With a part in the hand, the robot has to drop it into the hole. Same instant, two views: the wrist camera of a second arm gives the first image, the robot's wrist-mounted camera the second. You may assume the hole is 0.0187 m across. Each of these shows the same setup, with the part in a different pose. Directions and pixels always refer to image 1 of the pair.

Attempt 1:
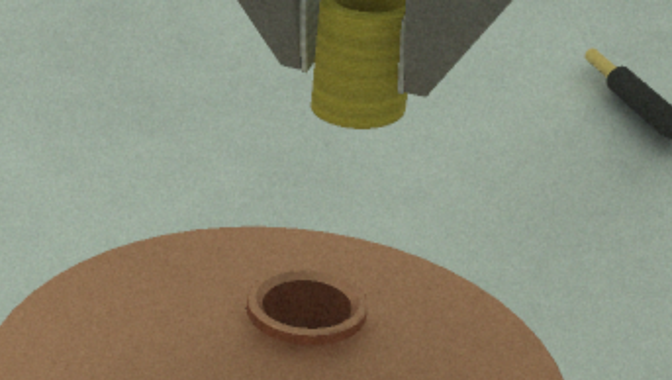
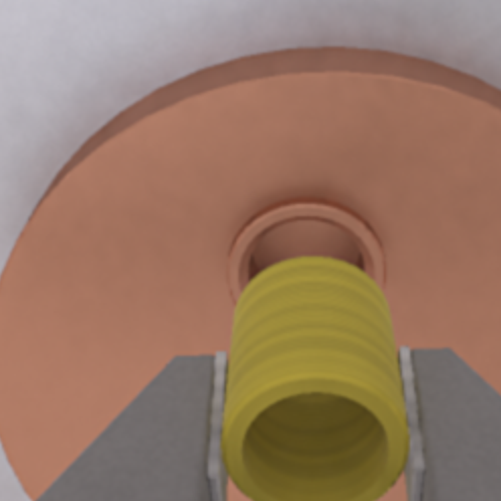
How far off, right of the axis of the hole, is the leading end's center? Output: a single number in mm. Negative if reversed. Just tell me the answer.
5.6
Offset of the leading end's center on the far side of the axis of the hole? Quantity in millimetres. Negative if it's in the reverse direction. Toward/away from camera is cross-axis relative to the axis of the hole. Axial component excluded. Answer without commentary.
13.6
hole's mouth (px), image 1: (307, 298)
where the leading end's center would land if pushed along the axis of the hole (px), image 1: (337, 266)

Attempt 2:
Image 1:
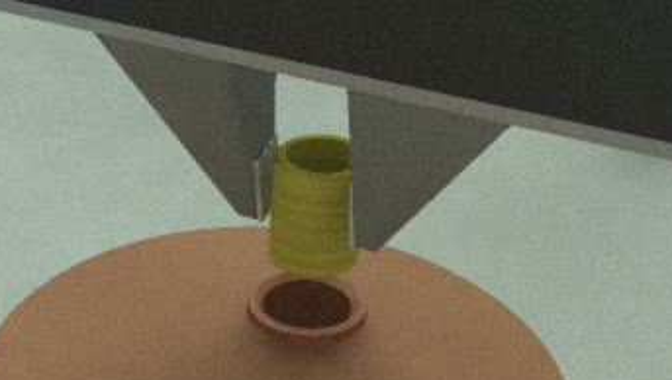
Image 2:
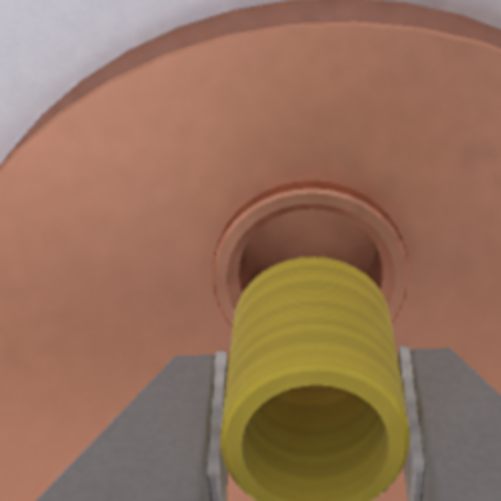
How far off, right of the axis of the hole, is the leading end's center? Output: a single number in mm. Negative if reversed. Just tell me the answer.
0.0
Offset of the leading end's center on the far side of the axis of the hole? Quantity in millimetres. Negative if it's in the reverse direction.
0.0
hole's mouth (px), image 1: (307, 298)
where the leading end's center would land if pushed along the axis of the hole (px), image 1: (307, 298)

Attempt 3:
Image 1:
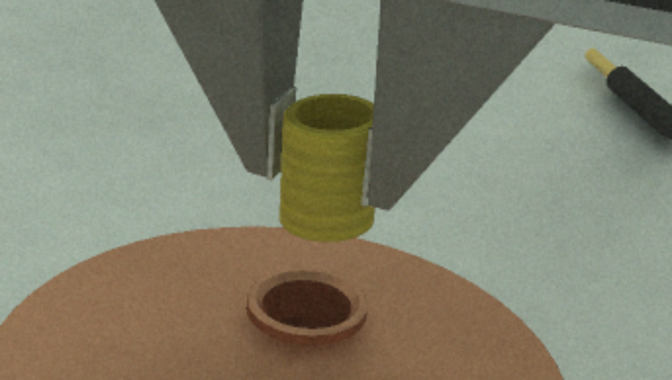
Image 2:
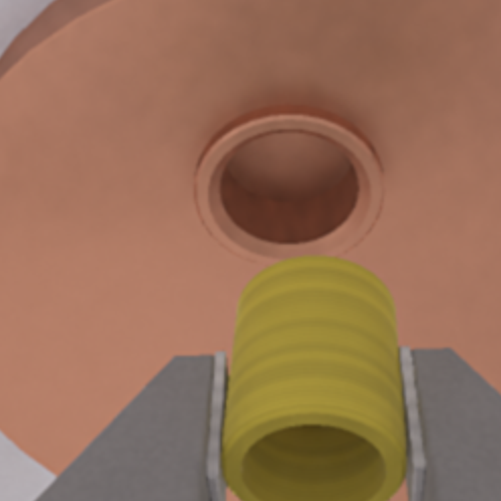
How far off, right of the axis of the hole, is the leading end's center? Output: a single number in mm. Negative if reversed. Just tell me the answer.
2.0
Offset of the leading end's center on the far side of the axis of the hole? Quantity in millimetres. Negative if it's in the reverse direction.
-2.5
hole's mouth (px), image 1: (307, 298)
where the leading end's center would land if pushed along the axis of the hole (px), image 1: (316, 306)

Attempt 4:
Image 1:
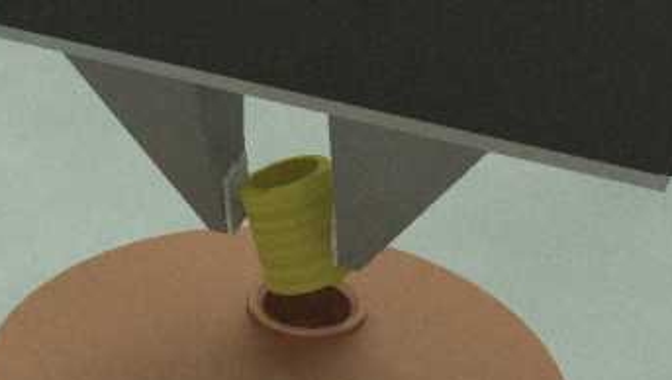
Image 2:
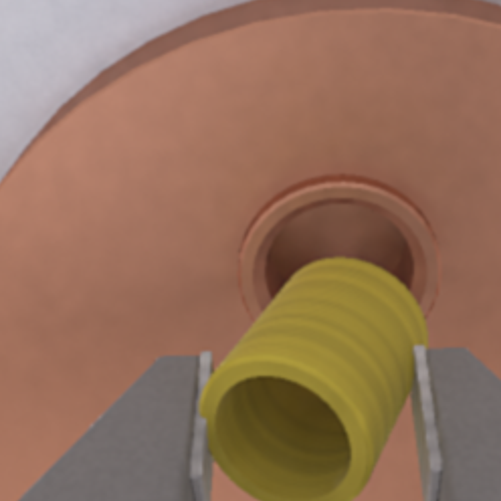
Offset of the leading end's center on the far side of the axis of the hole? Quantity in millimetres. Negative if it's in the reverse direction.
-2.7
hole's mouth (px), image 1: (307, 298)
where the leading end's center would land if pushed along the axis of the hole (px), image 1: (307, 305)

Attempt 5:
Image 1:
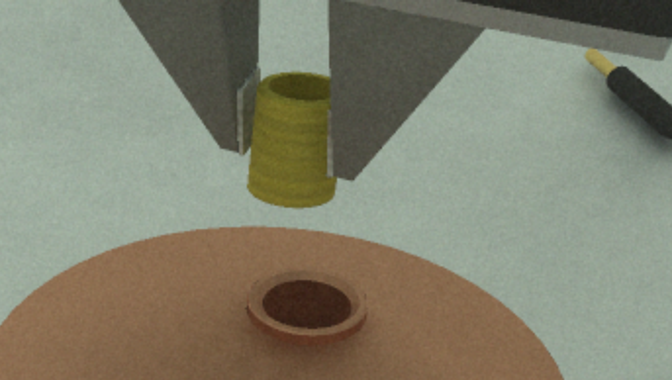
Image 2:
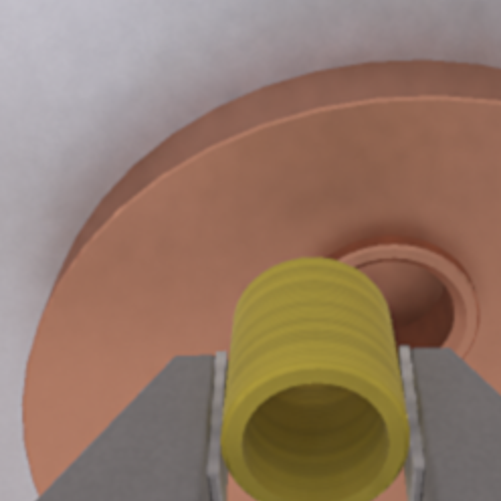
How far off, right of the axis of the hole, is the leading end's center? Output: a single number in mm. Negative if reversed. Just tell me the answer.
-5.7
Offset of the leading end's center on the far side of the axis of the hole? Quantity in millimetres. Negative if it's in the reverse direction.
15.2
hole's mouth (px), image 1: (307, 298)
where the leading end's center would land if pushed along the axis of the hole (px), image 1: (284, 258)
